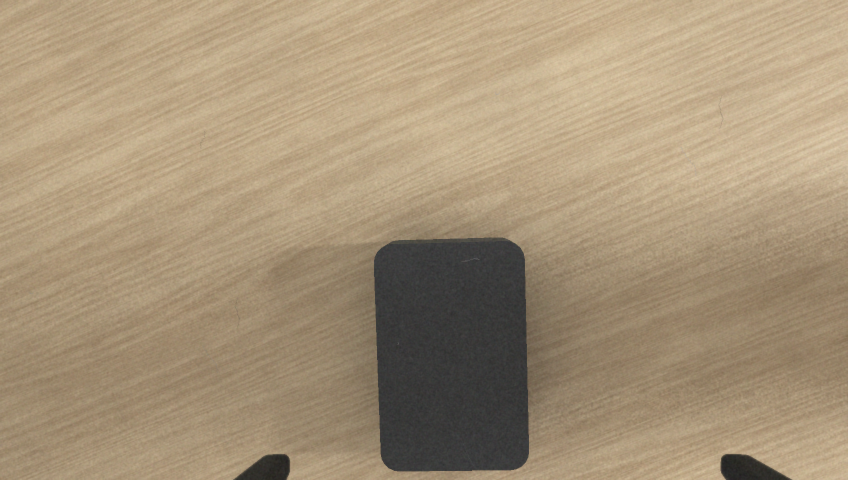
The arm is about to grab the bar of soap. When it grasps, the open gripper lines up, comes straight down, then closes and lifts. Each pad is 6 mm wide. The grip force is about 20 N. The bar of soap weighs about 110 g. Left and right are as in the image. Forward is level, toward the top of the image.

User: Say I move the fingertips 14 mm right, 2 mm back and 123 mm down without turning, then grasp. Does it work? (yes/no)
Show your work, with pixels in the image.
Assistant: Open fingertips: (402, 343) and (622, 341)
Their height above the table: 10 mm
Way in: a finger hits the bar of soap at (387, 357).
Answer: no

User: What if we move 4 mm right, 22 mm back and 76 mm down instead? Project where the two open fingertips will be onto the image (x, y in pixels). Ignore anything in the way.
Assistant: (362, 433) and (630, 432)

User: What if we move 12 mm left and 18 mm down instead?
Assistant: (262, 433) and (637, 432)

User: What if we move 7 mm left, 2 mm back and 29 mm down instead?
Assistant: (294, 425) and (643, 424)

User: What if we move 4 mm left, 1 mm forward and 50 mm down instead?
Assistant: (321, 389) and (630, 387)
